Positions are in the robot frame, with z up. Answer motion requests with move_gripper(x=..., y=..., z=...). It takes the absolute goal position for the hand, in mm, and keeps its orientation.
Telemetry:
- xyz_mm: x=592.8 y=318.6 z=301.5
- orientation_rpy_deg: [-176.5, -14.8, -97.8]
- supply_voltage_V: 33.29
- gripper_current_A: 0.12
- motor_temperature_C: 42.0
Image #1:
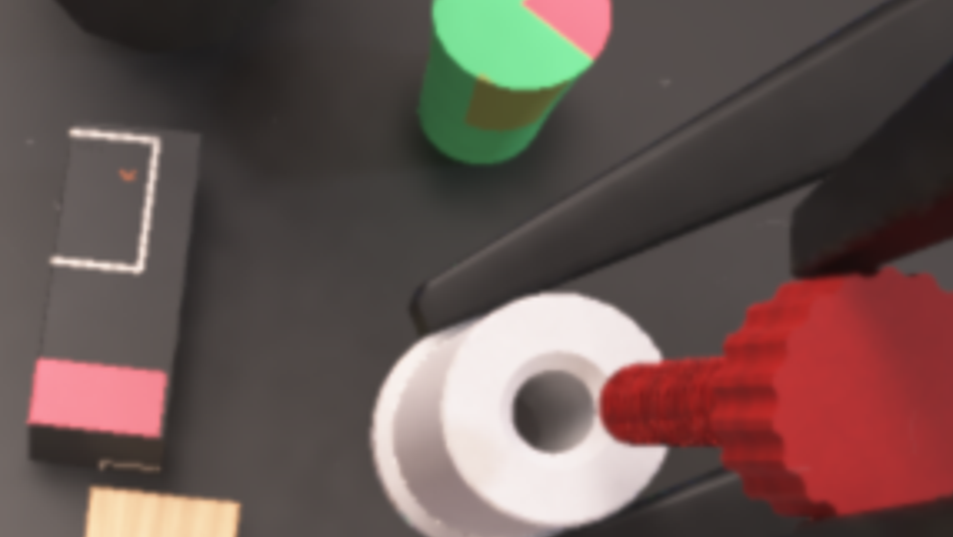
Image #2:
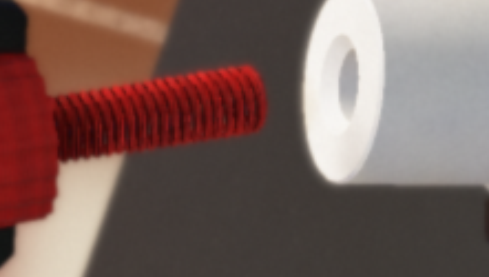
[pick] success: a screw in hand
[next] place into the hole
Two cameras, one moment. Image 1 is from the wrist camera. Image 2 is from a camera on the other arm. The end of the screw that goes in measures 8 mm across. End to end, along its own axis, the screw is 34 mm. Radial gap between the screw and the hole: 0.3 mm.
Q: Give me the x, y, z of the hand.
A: x=592.8 y=318.6 z=301.5
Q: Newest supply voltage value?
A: 33.29 V
